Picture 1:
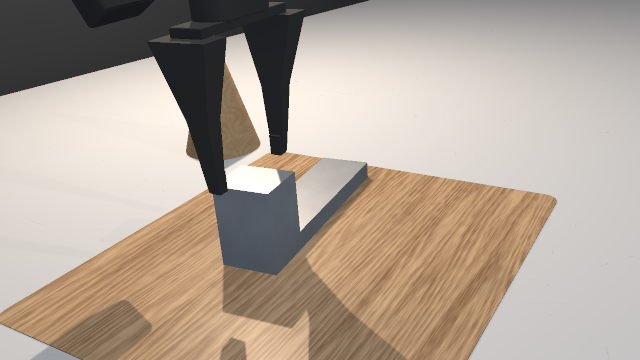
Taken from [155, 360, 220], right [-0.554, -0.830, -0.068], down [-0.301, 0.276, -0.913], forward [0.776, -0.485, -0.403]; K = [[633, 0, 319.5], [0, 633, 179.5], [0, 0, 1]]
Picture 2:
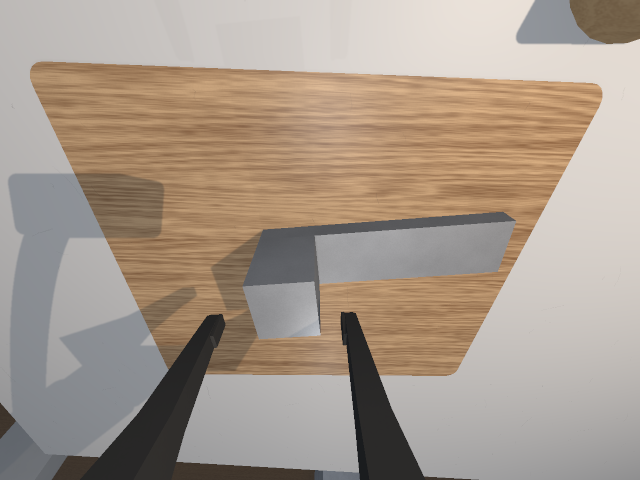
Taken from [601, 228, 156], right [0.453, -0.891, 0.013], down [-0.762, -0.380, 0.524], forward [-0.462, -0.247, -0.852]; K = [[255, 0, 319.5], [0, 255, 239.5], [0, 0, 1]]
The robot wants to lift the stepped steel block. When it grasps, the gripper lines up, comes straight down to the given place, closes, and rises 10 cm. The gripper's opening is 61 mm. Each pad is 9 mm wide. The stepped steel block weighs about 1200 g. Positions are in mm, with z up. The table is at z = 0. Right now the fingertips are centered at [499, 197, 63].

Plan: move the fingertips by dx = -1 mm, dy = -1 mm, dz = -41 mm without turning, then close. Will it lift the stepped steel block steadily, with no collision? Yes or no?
Yes

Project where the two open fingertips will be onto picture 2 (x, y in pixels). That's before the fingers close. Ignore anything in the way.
[244, 271] and [336, 269]

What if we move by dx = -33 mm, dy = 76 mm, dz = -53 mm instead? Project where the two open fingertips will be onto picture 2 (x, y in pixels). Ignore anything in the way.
[125, 254] and [214, 253]

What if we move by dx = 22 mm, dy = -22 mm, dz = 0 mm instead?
[279, 305] and [399, 303]

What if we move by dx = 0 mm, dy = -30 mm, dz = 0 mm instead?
[277, 335] and [387, 333]

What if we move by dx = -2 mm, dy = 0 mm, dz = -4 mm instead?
[225, 315] and [337, 313]

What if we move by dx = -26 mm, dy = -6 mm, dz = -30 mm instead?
[236, 310] and [326, 308]

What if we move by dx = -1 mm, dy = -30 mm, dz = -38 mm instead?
[284, 288] and [373, 287]

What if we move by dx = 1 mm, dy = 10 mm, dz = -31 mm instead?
[223, 274] and [323, 272]

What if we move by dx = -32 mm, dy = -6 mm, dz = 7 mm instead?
[216, 366] and [324, 364]
